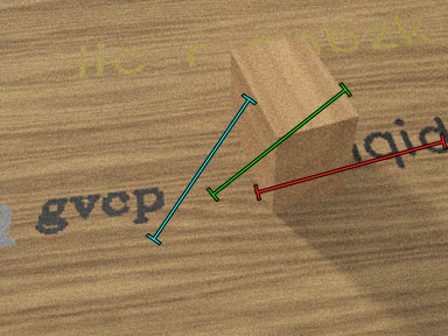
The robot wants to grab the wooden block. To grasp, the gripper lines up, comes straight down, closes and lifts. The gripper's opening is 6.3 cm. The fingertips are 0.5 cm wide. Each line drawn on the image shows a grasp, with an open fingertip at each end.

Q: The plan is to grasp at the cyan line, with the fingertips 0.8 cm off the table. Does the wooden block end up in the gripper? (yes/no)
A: no
